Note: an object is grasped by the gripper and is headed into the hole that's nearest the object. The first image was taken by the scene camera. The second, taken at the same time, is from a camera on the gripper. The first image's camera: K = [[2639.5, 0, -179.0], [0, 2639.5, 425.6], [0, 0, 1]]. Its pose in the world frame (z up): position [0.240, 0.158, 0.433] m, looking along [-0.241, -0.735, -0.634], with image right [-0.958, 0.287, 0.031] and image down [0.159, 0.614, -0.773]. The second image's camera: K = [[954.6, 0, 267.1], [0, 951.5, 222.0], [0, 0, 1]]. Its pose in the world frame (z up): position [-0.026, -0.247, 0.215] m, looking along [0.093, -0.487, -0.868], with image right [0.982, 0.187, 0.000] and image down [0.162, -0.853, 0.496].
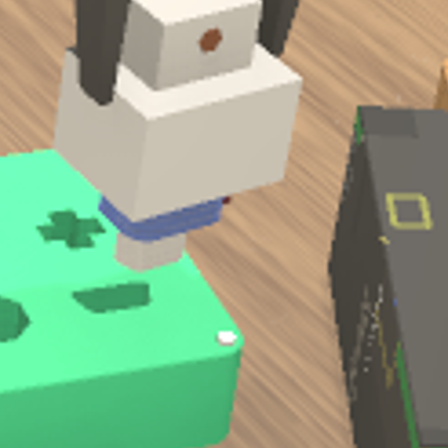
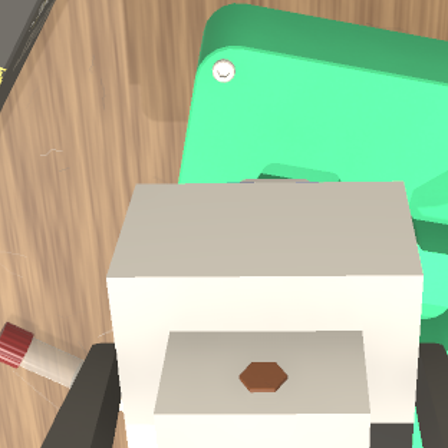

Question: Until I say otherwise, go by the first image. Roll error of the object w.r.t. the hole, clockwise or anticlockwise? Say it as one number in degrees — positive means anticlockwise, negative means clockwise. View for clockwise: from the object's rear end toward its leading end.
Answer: 12

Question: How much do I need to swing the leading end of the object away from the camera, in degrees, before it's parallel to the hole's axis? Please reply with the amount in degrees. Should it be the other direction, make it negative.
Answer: 1

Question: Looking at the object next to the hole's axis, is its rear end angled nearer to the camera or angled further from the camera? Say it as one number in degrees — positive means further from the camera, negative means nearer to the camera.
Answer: 1

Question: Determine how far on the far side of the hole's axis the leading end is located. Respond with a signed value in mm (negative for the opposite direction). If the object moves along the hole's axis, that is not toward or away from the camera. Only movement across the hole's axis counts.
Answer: -1.6

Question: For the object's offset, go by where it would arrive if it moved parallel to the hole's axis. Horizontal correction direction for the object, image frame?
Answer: left

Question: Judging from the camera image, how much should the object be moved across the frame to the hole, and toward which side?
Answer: 8.1 mm toward the left
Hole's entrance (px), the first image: (114, 297)
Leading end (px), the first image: (151, 258)
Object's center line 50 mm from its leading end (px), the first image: (179, 89)
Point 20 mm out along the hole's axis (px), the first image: (122, 234)
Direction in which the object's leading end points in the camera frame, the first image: [-0.06, 0.78, 0.62]
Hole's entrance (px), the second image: (299, 188)
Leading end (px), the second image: (274, 195)
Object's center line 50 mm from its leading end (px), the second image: (268, 345)
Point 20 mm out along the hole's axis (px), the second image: (302, 234)
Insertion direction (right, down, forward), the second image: [0.00, -0.50, 0.87]
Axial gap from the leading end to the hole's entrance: 14.8 mm
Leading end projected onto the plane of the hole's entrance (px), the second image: (274, 163)
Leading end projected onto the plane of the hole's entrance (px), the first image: (145, 305)
